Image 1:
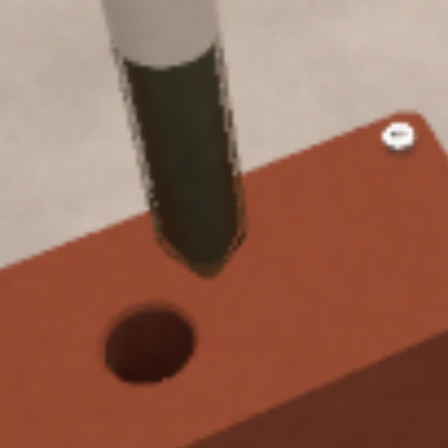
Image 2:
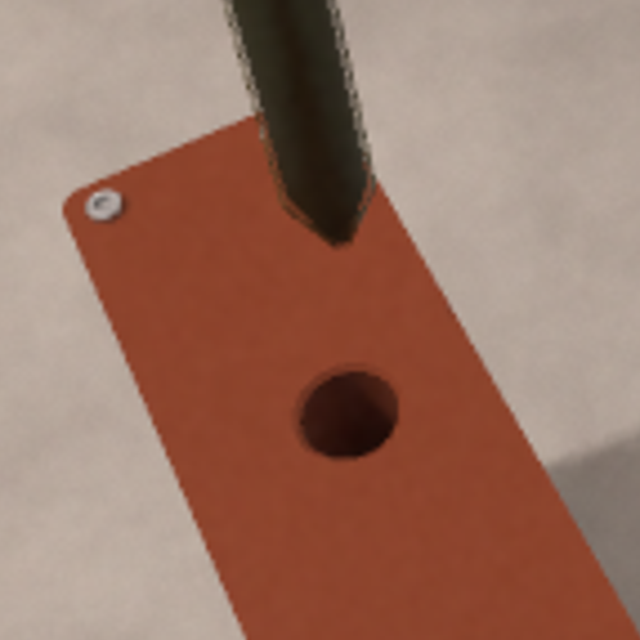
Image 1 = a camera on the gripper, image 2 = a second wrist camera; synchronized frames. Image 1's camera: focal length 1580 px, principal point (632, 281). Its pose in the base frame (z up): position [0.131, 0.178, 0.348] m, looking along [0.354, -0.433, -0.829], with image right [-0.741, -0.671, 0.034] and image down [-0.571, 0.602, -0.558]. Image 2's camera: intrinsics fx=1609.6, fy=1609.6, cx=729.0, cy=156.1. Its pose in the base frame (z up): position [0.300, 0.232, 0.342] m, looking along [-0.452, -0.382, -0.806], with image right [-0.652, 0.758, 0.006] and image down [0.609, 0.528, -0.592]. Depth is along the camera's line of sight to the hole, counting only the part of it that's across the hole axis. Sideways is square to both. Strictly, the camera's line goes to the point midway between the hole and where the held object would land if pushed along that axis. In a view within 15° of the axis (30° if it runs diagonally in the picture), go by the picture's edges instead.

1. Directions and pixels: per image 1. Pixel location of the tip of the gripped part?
(209, 270)

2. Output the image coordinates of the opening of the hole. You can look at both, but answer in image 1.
(148, 343)

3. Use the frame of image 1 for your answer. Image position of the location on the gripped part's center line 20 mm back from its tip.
(192, 181)

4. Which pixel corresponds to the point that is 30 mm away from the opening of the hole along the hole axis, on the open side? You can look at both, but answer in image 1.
(96, 219)

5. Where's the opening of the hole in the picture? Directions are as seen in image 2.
(349, 411)

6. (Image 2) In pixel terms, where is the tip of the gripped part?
(341, 240)

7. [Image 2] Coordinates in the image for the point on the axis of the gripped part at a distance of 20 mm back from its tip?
(313, 132)

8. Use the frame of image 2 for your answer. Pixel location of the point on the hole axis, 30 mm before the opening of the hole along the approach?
(301, 290)

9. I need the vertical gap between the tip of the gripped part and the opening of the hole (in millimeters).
21.0

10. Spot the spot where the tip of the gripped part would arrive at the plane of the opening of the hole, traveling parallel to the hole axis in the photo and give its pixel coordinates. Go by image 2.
(370, 326)

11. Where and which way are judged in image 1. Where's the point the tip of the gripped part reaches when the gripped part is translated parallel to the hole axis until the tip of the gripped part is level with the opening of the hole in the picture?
(237, 353)

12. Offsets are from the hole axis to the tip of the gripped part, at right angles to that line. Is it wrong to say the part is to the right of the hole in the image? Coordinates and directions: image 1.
No

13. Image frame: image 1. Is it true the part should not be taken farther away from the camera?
No

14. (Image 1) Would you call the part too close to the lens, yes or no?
Yes

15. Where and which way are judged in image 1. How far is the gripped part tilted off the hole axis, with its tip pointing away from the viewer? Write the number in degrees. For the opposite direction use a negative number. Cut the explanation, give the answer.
+3

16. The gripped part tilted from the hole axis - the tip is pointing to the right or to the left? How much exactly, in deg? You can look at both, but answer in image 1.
4° left

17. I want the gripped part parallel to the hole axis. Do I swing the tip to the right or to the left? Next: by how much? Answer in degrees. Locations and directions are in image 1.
4° right
